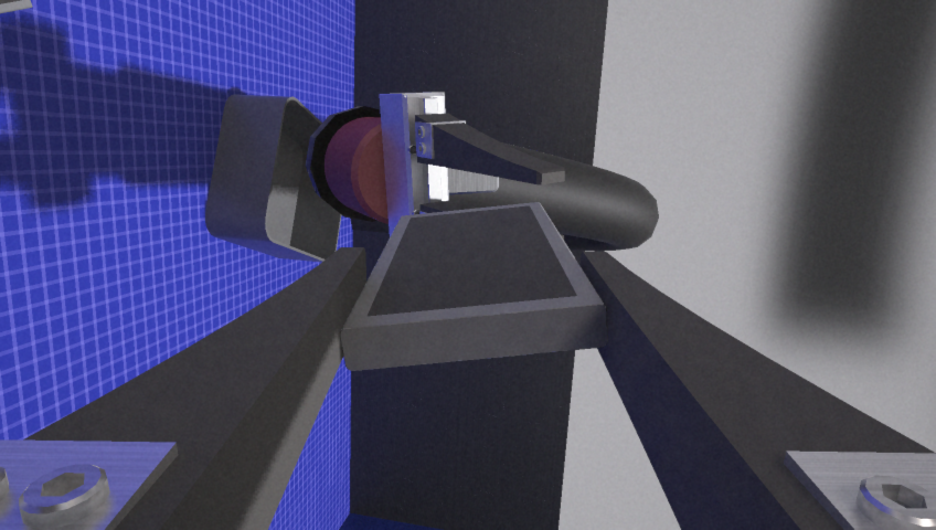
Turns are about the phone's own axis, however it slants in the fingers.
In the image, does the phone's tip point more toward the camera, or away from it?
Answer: away

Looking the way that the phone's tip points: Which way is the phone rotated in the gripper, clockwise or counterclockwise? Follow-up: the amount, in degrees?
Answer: counterclockwise, 7°
